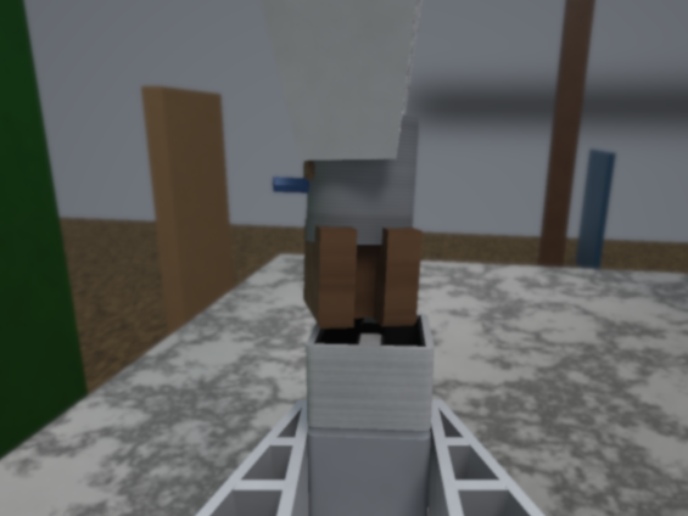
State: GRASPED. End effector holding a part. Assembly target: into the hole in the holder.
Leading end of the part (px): (356, 314)
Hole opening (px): (372, 328)
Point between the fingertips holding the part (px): (354, 159)
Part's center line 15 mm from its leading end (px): (359, 236)
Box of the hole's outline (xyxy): [317, 314, 421, 345]
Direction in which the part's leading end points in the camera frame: [-0.05, 0.98, 0.21]
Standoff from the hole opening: 2.7 mm
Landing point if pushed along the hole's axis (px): (356, 327)
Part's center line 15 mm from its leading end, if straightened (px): (356, 236)
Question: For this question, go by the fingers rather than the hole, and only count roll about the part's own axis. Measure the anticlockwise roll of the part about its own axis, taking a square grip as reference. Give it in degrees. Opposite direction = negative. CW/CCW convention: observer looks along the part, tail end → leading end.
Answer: 19.5
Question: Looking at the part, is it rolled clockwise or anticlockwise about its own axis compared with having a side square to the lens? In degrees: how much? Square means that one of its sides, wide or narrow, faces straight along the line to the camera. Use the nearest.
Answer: 14.4 degrees anticlockwise
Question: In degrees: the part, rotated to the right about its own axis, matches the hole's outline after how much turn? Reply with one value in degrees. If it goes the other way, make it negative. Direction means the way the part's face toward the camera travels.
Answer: -17.9
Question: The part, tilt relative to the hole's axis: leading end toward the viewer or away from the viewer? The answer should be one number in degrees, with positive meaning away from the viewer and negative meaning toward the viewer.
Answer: -0.9
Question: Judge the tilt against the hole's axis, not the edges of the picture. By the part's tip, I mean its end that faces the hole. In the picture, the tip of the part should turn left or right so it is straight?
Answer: right
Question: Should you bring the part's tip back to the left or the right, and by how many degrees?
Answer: The right, 2.0°
